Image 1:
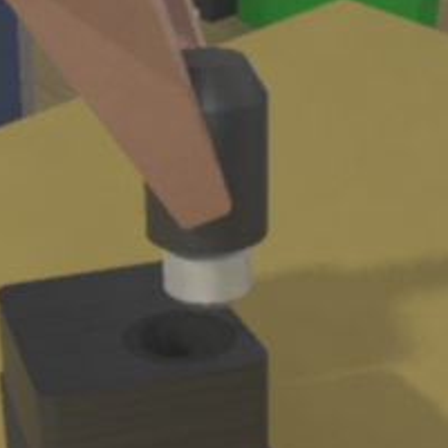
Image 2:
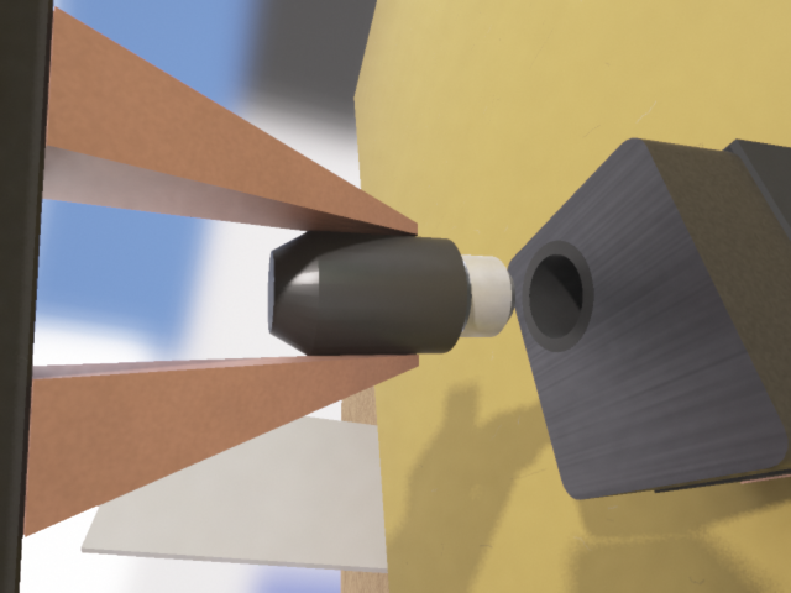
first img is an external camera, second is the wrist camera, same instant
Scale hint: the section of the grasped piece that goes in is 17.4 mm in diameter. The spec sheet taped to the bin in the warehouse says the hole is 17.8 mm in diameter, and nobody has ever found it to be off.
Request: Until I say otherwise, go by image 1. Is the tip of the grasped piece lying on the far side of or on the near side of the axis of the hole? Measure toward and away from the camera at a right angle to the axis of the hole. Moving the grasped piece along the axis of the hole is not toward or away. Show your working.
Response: Image 1: leading end at (208, 296), hole at (179, 336)
Image 2: leading end at (500, 297), hole at (554, 296)
Let g be the gap along the axis, d the offset away from image 1's camera, and s the offset to the right in image 1
s ≈ 6.0 mm
In image 1 it looks 7.9 mm out along the axis: 0.89 g + 0.46 d - 0.01 s = 7.9
In image 2 it looks 0.4 mm across the axis (down is positive): 0.98 d + 0.18 s = 0.4
Solving: g = 9.3 mm, d = -0.7 mm
So: Near side
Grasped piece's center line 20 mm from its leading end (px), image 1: (206, 202)
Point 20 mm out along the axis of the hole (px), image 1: (176, 246)
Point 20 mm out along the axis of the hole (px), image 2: (468, 294)
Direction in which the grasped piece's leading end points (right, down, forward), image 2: [0.95, 0.02, 0.31]
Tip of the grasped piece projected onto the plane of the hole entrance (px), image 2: (536, 297)
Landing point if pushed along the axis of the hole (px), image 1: (209, 337)
